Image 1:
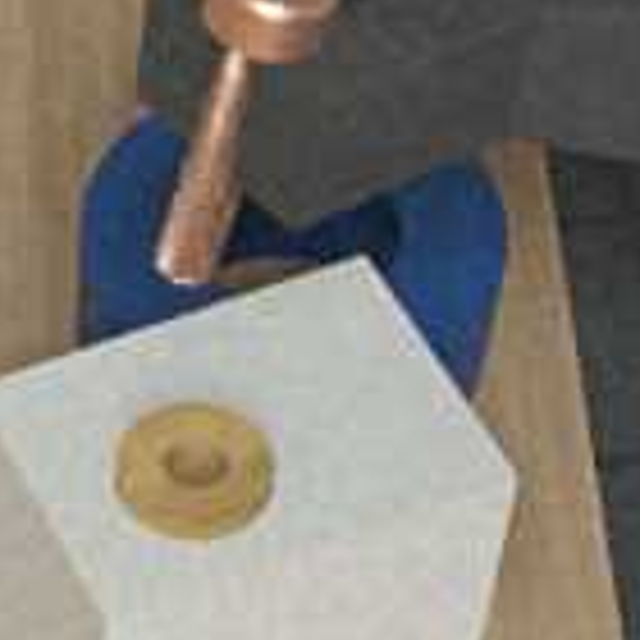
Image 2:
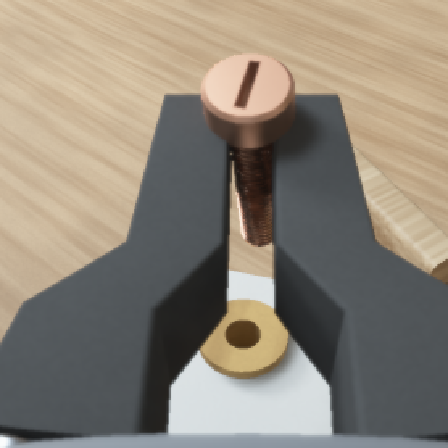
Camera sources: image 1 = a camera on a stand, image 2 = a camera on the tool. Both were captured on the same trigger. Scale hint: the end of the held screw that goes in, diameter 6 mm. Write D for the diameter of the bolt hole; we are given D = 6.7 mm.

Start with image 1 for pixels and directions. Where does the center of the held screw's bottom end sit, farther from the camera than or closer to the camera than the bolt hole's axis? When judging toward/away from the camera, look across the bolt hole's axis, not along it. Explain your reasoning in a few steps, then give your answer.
Image 1: tip at (185, 265), bolt hole at (195, 463)
Image 2: tip at (260, 231), bolt hole at (243, 334)
Let g be the gap along the axis, d the offset away from image 1's camera, and s the offset to the right in image 1
s ≈ -2.8 mm
In image 1 it looks 18.7 mm out along the axis: 0.64 g + 0.77 d + 0.01 s = 18.7
In image 2 it looks 16.2 mm out along the axis: 0.55 g - 0.59 d - 0.59 s = 16.2
Solving: g = 27.8 mm, d = 1.2 mm
=> farther
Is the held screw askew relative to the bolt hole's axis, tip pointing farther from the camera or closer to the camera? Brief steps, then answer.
If it were straight, the held screw would be seen about 44° from end-on
It's seen about 49° from end-on
Its rear end leans 49 - 44 = 5° farther from the camera, so its tip points closer to the camera
=> closer
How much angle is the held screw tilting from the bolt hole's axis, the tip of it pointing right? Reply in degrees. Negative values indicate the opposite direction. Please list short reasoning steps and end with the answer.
Tip at (185, 265)
30 mm back along its center line: (267, 12)
If it were straight, that would be at (205, 25)
The difference has a component of 60.1 px right
At about 11.49 px/mm, that's 60.1 / 11.49 = 5.2 mm
Its rear end leans asin(5.2 / 30) = 10° that way, so its tip points left
=> -10
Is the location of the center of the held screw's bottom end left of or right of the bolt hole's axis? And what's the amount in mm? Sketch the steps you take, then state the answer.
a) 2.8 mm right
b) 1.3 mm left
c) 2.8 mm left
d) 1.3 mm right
Tip at (185, 265), bolt hole at (195, 463)
Gap along the axis ≈ 27.7 mm
Pushed straight in, it lands at (168, 452)
Its miss has a component of 27.1 px left
Scale that way ≈ 9.78 px/mm
Offset = 27.1 / 9.78 = 2.8 mm
=> c
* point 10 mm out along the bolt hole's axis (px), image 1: (201, 399)
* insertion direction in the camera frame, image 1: [0.06, 0.54, 0.84]
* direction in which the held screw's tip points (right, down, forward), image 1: [-0.13, 0.59, 0.80]
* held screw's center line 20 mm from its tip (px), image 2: (253, 156)
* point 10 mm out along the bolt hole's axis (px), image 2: (242, 302)
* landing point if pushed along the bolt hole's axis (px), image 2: (258, 329)
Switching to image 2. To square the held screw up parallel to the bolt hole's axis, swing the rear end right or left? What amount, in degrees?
3 degrees right
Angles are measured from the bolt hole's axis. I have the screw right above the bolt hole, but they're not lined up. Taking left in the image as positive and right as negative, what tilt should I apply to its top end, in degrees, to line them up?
-3°
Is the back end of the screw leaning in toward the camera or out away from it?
toward
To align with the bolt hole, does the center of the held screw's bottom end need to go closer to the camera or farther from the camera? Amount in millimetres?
1.2 mm closer
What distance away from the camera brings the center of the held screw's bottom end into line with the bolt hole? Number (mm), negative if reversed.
-1.2
